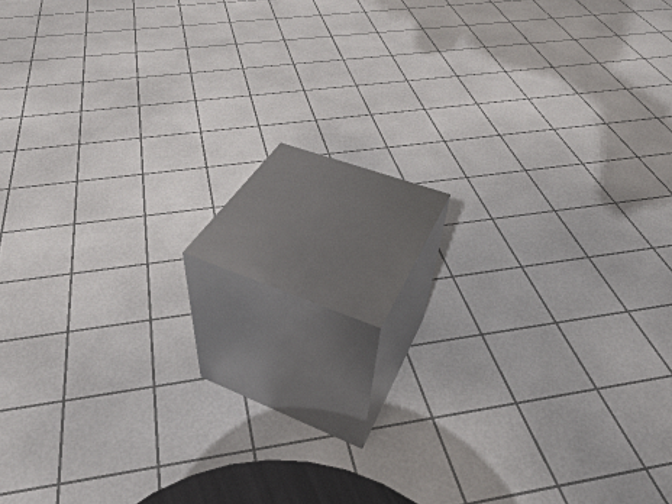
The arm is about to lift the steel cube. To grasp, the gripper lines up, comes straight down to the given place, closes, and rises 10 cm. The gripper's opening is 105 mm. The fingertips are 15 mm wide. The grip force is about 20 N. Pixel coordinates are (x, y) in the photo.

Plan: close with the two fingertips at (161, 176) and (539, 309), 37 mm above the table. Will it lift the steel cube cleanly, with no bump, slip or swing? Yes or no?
Yes
